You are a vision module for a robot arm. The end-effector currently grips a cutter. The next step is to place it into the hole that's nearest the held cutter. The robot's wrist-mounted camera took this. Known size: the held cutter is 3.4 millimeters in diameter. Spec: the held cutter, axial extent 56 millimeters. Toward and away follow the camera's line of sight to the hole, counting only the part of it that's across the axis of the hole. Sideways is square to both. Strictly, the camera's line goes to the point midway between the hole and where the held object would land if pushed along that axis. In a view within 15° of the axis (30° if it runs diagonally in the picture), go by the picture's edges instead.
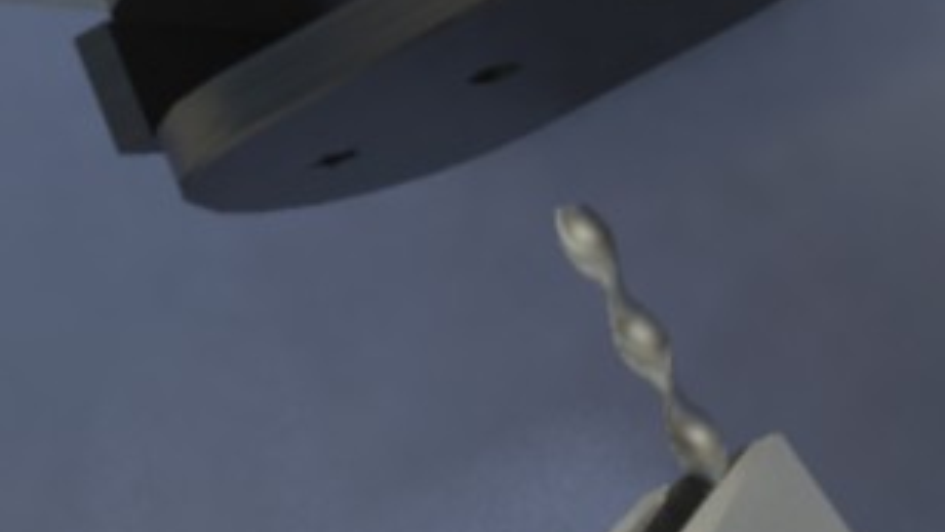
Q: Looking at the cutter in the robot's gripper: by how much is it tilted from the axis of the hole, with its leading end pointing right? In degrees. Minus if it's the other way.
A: -5
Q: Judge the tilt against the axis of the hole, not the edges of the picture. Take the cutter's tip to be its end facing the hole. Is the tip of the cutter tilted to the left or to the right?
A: The tip is tilted to the left.
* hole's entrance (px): (494, 73)
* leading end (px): (570, 208)
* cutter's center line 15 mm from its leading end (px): (665, 383)
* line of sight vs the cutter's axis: 75°
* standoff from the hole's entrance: 11.7 mm
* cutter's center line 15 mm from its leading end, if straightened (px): (649, 392)
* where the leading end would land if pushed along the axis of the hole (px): (510, 68)
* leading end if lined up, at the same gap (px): (555, 214)
